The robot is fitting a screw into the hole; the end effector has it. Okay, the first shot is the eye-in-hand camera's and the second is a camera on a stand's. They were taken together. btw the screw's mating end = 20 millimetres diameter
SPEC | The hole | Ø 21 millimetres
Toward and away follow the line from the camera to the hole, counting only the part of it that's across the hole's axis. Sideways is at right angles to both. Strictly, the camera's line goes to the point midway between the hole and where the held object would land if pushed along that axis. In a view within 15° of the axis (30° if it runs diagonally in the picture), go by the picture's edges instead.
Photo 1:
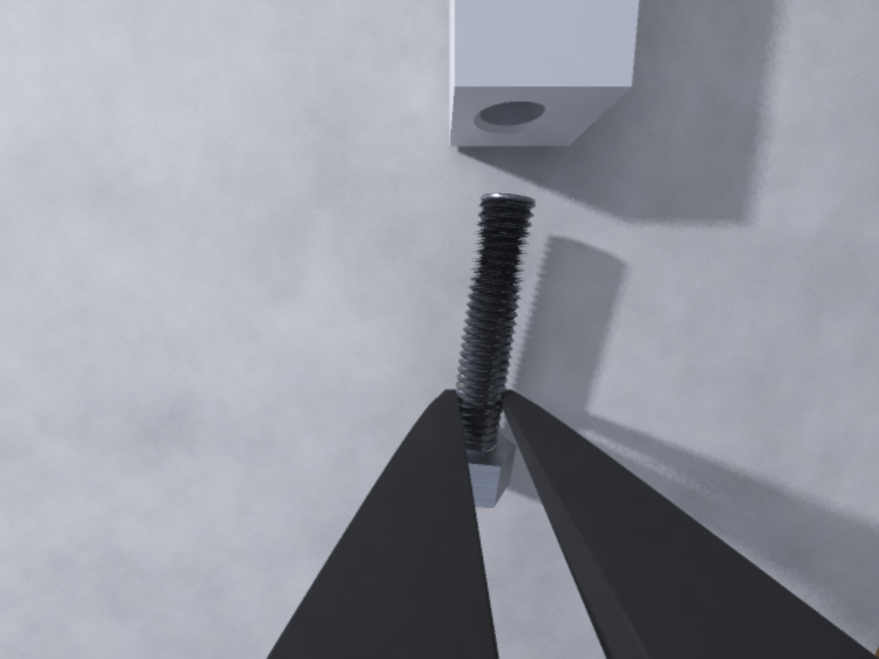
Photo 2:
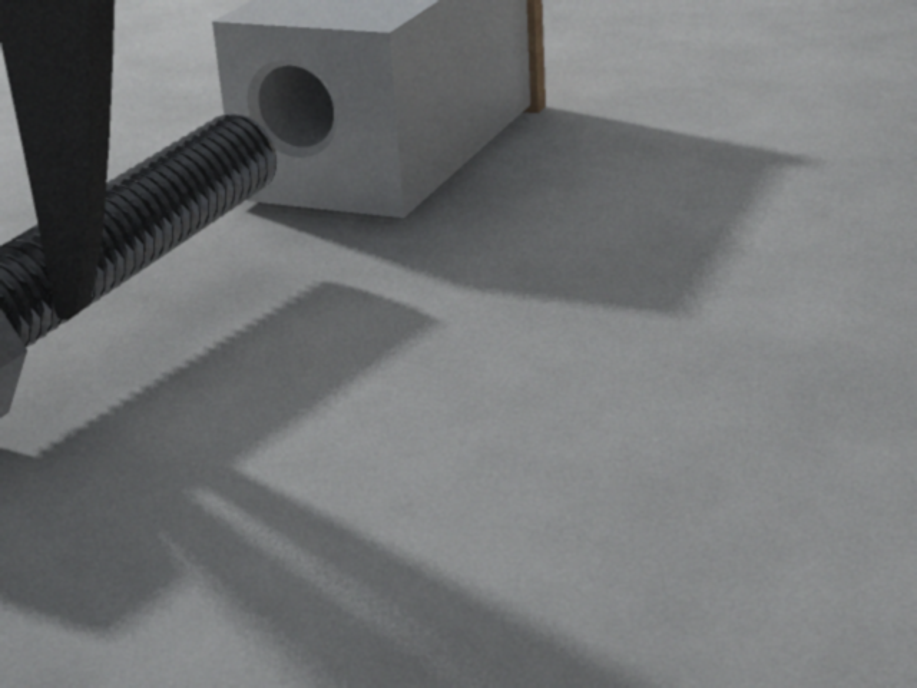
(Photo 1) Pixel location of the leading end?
(507, 198)
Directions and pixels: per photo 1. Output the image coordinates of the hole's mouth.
(511, 119)
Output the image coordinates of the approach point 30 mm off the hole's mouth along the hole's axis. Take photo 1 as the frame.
(508, 214)
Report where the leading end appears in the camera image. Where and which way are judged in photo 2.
(244, 150)
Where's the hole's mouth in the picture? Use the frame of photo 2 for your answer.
(292, 109)
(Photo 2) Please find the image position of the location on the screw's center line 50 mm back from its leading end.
(105, 238)
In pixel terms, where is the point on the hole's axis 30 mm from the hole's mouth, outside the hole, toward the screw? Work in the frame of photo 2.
(230, 150)
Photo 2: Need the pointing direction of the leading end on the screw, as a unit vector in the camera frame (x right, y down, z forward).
[0.48, -0.46, 0.75]
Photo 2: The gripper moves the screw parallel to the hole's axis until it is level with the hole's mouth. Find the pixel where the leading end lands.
(293, 117)
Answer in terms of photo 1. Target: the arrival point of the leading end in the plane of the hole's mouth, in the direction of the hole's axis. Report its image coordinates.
(510, 121)
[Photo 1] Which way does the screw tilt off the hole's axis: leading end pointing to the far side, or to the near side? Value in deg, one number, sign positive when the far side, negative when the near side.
-2
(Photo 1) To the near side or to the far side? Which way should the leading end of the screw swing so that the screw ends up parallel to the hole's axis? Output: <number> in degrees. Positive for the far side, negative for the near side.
2
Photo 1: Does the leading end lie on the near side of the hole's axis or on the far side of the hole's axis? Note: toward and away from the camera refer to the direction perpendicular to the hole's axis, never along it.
Far side
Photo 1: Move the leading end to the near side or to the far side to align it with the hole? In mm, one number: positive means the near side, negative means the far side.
2
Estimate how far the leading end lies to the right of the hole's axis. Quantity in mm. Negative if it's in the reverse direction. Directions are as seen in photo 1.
0
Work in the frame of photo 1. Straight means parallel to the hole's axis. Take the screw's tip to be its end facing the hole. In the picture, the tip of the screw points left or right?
right
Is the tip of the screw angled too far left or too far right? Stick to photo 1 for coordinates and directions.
Too far right
